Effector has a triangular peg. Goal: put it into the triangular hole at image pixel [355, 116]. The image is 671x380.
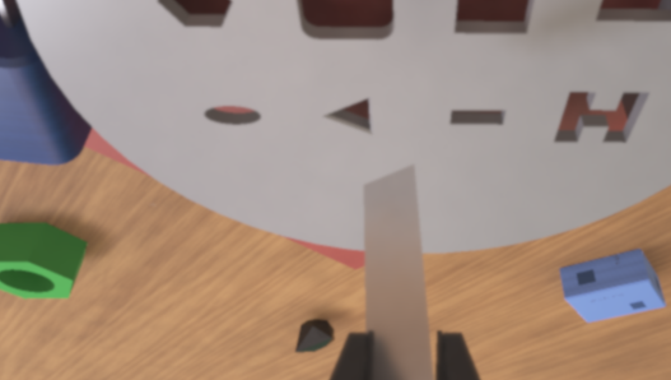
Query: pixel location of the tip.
(397, 183)
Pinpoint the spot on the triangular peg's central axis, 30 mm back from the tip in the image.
(407, 343)
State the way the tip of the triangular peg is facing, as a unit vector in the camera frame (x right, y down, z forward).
[-0.06, -0.74, 0.67]
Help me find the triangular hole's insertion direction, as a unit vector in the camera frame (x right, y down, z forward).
[0.00, -0.77, 0.64]
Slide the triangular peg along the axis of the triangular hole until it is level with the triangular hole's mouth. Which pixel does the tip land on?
(398, 81)
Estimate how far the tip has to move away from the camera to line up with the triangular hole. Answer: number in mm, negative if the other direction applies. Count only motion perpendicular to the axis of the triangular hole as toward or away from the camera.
+12.1
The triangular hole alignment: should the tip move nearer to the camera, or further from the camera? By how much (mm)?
further, 12.1 mm
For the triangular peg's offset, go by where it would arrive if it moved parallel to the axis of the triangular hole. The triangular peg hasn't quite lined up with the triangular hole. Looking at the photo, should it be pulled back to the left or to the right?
It should be pulled back to the left.
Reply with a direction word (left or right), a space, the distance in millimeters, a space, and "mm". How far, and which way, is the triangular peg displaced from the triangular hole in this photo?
right 9.2 mm
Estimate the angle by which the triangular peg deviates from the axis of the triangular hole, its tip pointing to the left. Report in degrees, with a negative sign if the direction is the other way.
+4
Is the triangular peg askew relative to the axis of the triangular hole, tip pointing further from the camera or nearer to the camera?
further
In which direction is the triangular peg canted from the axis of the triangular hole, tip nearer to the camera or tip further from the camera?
further
